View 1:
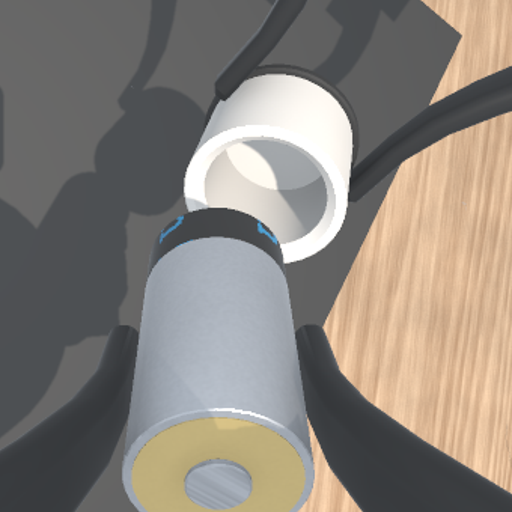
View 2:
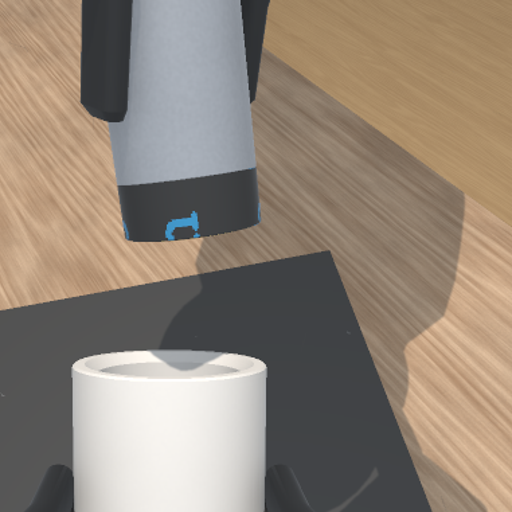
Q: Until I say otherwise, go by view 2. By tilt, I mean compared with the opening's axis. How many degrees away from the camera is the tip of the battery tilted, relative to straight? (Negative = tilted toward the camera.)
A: 10°

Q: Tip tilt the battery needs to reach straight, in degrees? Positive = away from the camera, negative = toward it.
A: -10°

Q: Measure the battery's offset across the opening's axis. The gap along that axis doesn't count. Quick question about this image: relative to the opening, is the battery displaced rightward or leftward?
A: It's displaced rightward.

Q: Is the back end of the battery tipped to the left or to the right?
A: left

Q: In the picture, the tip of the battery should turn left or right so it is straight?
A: left

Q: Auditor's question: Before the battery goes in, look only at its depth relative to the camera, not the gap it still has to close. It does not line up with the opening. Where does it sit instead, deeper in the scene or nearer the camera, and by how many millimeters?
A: Deeper in the scene, 3 mm

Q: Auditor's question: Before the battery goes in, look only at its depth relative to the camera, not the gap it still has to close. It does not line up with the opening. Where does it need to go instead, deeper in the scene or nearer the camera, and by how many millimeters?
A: Nearer the camera, 3 mm

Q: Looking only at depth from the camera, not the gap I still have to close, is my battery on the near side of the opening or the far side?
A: It's on the far side.
